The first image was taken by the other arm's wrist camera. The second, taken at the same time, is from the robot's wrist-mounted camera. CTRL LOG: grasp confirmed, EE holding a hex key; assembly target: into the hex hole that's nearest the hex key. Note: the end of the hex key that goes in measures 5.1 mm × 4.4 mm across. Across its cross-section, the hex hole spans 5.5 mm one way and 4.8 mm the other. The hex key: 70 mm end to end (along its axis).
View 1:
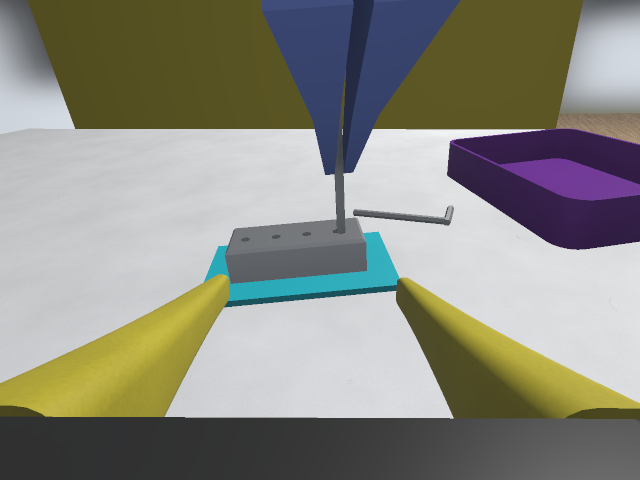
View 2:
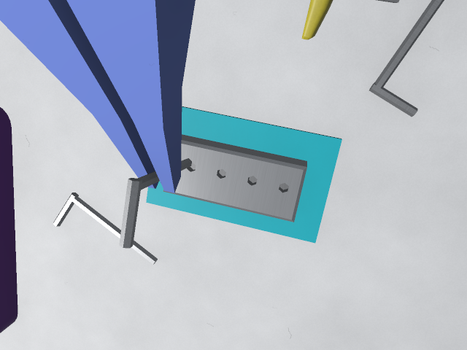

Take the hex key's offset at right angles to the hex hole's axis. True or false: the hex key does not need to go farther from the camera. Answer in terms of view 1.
False
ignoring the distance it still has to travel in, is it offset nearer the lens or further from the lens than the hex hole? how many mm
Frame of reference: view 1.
nearer the lens, 1.9 mm
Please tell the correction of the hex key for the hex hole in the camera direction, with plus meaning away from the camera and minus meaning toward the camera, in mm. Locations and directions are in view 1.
+1.9 mm
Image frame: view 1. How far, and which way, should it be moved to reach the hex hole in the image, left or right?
2.2 mm left
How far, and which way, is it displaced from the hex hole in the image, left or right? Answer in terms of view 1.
2.2 mm right
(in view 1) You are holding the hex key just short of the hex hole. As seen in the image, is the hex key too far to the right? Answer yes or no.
Yes
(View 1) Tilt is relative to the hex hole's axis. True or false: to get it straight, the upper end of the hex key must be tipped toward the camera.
False
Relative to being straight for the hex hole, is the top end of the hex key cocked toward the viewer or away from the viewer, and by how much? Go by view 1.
Toward the viewer, 3°
